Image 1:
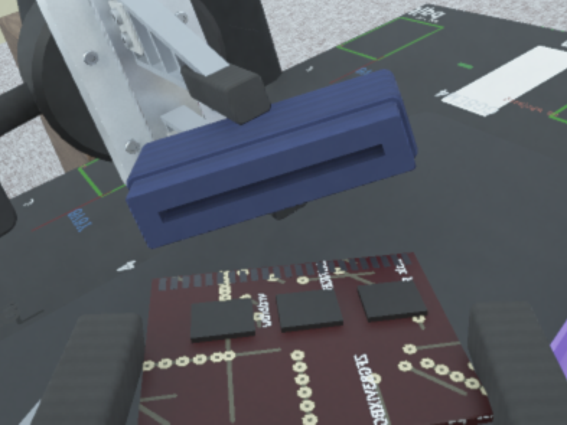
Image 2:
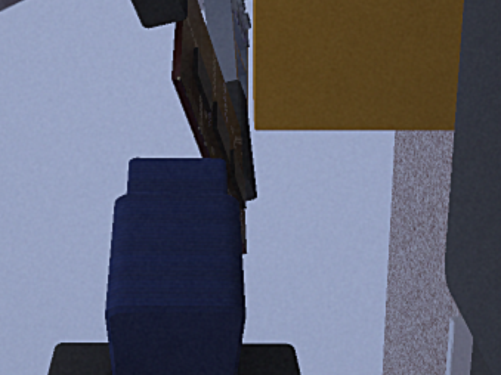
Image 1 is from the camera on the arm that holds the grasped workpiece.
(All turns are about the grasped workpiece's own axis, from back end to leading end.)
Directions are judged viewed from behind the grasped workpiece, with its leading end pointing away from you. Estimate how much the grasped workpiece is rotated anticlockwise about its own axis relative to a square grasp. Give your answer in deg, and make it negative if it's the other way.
-0.1
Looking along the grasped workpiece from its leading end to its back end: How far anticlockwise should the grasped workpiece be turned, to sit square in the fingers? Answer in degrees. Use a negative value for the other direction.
-0.1
